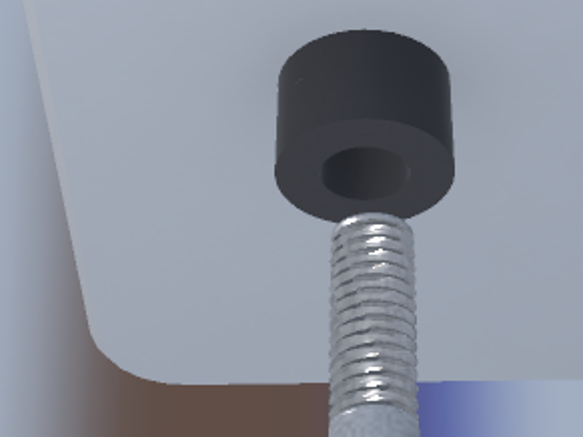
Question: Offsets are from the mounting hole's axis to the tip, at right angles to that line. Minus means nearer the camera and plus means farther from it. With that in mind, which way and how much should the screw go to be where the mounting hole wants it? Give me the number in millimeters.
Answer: +2 mm
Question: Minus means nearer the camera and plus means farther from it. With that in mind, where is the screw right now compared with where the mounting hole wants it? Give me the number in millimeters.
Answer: -2 mm
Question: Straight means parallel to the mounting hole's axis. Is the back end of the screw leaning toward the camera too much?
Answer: No
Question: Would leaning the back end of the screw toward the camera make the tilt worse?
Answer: No
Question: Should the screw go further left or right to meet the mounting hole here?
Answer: left
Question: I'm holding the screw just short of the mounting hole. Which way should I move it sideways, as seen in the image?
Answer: Left.
